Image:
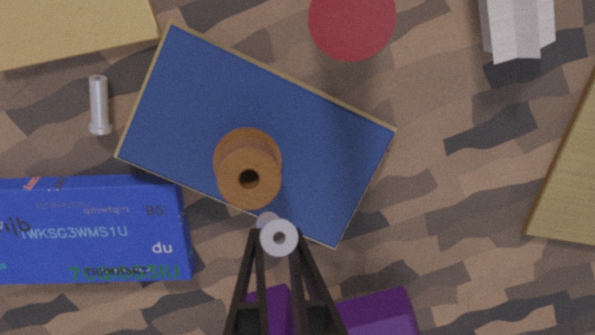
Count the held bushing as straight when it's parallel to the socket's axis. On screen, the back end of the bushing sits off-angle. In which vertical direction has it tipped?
Up
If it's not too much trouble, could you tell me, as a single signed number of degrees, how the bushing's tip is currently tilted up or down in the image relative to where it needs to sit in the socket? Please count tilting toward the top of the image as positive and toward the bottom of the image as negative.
-9.7°
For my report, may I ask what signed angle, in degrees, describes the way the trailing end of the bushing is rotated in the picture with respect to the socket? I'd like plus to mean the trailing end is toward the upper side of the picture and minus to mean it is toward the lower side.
+9.7°
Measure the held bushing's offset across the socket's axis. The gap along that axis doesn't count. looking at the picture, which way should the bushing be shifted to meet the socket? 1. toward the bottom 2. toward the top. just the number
2
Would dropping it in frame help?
No
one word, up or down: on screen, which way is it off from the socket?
down
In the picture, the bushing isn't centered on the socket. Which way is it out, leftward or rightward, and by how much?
Rightward, 3.6 mm
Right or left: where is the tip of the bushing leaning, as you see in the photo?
left
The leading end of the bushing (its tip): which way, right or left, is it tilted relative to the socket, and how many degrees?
Left, 3.8°
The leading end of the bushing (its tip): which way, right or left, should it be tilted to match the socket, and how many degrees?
Right, 3.8°
